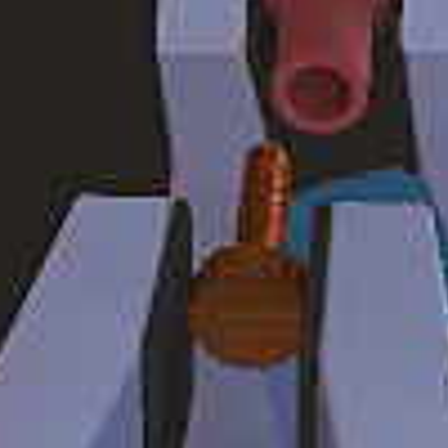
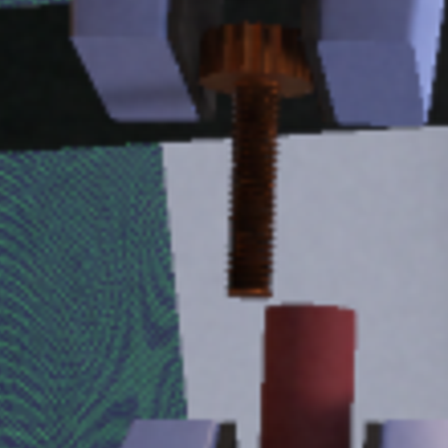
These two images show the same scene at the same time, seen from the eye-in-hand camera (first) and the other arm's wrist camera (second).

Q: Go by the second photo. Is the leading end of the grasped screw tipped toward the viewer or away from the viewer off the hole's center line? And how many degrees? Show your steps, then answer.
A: Leading end at (249, 296)
20 mm back along its center line: (258, 52)
If it were straight, that would be at (258, 52)
The difference has a component of 0.0 px away from the viewer
At about 2.87 px/mm, that's 0.0 / 2.87 = 0.0 mm
Its back end leans asin(0.0 / 20) = 0° that way
Answer: 0°

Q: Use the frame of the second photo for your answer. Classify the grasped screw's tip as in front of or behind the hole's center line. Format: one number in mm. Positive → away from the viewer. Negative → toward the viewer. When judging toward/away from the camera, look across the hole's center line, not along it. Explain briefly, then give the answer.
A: The second photo: leading end at (249, 296), hole at (310, 310)
The first photo: leading end at (268, 161), hole at (319, 93)
Let g be the gap along the axis, d the offset away from the second photo's camera, and s the offset to the right in the second photo
s ≈ -5.1 mm
In the second photo it looks 0.9 mm out along the axis: 0.99 g - 0.12 d = 0.9
In the first photo it looks 5.9 mm out along the axis: 0.55 g - 0.82 d - 0.17 s = 5.9
Solving: g = 0.2 mm, d = -6.0 mm
Answer: -6.0

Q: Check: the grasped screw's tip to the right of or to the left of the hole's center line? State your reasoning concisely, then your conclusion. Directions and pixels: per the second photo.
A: Leading end at (249, 296), hole at (310, 310)
Gap along the axis ≈ 0.2 mm
Pushed straight in, it lands at (248, 298)
Its miss has a component of 62.3 px to the left
Scale that way ≈ 12.13 px/mm
Offset = 62.3 / 12.13 = 5.1 mm
Answer: left

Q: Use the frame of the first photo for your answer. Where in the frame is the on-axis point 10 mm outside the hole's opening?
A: (314, 164)

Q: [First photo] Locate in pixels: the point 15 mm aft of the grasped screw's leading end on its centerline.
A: (256, 272)

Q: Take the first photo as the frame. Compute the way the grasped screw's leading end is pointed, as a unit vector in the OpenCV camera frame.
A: [0.02, -0.61, 0.80]

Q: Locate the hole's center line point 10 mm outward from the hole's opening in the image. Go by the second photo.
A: (315, 192)

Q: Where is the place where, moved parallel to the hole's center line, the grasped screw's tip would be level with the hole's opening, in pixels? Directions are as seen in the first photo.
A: (268, 160)

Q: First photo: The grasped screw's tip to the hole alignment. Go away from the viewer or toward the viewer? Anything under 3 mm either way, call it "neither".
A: toward

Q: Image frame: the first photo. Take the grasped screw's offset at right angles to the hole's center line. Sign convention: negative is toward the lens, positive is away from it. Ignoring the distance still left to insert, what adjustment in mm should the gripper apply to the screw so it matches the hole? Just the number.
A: -7.0
